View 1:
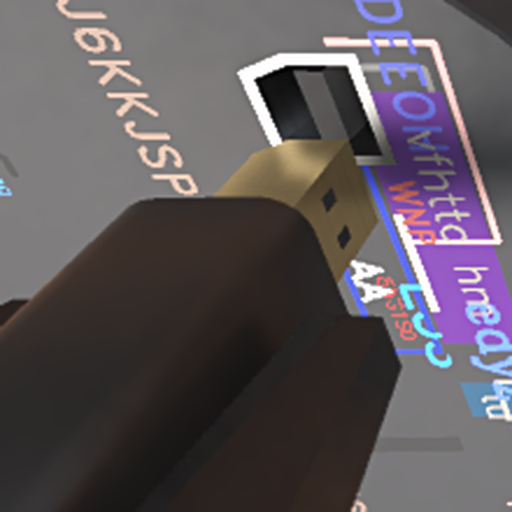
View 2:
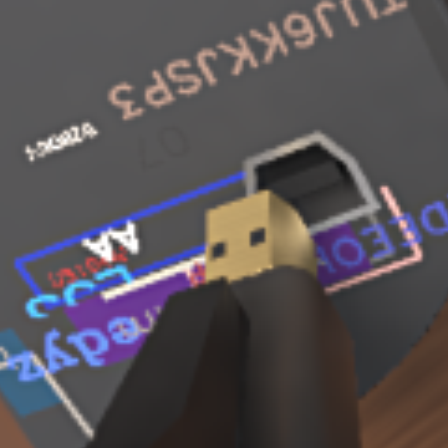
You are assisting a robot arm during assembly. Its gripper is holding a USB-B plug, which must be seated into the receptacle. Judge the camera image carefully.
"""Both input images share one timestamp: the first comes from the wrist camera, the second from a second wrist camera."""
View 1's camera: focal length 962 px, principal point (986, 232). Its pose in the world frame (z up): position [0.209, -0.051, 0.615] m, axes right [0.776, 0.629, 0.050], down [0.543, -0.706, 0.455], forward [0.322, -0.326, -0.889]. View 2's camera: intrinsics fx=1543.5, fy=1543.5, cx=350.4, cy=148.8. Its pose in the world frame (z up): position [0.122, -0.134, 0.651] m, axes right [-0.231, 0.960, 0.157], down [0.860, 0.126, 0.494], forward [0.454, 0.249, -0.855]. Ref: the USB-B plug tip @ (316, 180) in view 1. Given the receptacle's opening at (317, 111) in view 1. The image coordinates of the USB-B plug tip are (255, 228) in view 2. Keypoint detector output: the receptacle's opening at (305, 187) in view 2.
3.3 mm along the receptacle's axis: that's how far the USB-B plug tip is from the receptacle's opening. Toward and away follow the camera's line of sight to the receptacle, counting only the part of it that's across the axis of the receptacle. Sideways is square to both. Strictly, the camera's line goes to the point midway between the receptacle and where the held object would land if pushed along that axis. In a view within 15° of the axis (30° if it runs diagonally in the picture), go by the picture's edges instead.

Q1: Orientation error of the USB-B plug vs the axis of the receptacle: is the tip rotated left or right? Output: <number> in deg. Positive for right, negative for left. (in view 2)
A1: -2.3
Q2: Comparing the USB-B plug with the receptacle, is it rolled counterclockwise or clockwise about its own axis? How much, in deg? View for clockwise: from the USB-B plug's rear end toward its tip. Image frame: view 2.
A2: 1.8° clockwise
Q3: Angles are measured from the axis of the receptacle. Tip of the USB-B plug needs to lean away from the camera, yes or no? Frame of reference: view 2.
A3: Yes
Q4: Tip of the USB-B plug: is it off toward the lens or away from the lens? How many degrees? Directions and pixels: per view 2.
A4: Toward the lens, 4.6°
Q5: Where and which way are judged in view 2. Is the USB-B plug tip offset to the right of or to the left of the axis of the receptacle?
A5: left
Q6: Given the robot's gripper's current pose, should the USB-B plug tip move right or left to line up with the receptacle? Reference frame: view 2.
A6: right
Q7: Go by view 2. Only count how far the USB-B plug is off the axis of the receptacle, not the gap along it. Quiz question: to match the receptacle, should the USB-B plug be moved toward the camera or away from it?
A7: Toward it
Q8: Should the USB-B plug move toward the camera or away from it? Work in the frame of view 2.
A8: toward
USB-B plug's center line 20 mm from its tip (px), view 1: (185, 344)
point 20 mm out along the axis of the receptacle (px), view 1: (157, 258)
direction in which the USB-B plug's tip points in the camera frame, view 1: [-0.14, -0.58, 0.81]
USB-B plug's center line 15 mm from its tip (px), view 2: (257, 356)
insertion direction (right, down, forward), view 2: [-0.03, -0.55, 0.83]
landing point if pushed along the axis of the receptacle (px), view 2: (256, 206)
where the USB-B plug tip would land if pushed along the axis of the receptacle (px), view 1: (336, 160)
